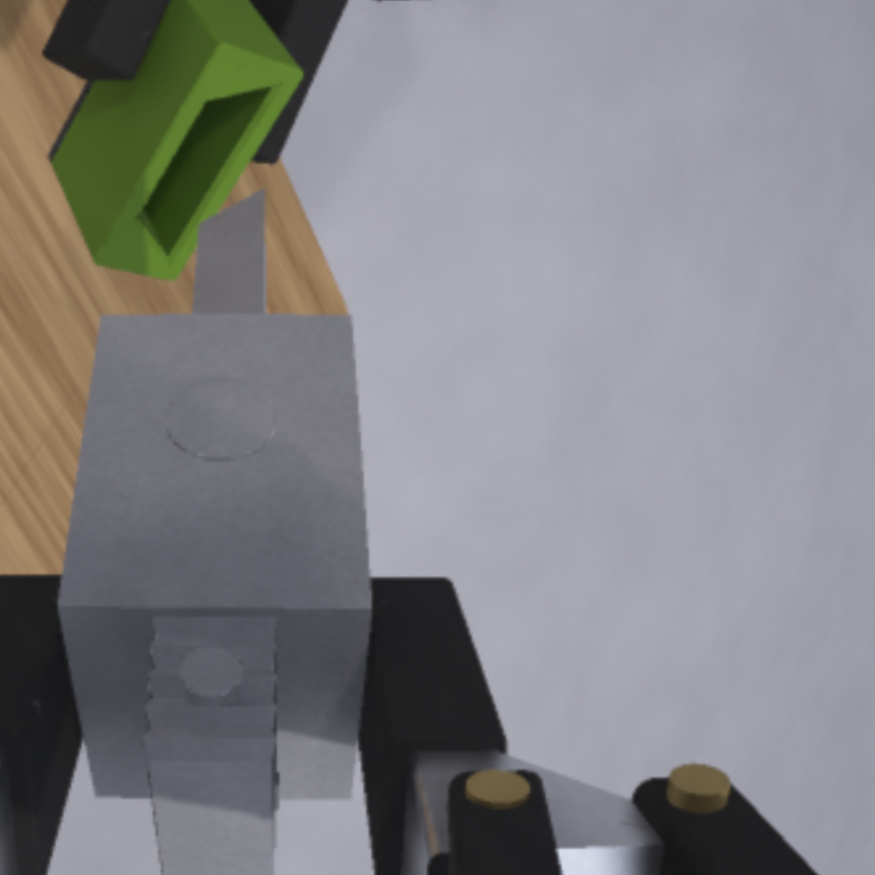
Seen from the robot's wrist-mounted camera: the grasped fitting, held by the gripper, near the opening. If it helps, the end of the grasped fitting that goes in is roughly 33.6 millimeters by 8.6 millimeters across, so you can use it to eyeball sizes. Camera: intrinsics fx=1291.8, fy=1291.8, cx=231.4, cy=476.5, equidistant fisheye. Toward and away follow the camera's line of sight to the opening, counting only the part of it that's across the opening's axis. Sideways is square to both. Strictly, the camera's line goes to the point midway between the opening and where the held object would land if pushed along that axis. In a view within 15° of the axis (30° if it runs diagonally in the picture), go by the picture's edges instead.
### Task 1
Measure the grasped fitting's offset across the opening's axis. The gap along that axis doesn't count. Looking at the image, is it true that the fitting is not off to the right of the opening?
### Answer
Yes

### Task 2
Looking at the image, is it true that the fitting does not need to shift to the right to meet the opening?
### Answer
No

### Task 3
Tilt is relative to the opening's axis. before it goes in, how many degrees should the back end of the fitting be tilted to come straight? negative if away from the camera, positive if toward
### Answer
-13°

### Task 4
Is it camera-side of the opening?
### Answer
Yes.

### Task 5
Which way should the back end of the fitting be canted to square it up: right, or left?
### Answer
It should be canted right.

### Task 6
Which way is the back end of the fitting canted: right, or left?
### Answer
It's canted left.

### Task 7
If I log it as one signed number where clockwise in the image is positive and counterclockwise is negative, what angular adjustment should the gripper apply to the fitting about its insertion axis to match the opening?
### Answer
31°
